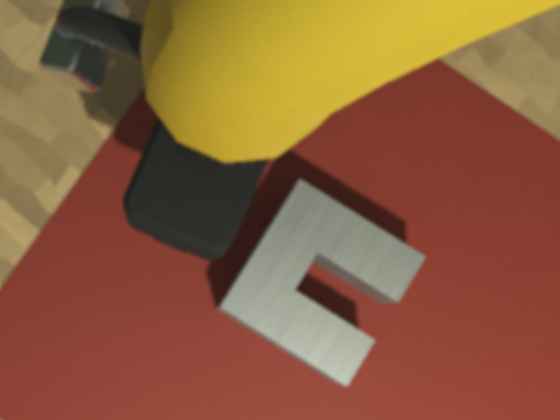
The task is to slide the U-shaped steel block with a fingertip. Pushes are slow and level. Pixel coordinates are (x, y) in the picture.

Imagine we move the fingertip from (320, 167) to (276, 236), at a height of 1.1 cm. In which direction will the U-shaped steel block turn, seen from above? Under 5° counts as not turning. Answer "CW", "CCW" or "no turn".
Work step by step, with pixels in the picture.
In the picture, it goes mostly down.
The center of mass is at (312, 280).
The push's line passes left of the center of mass.
Pushing down, left of the center of mass, turns it counterclockwise.
Answer: CCW
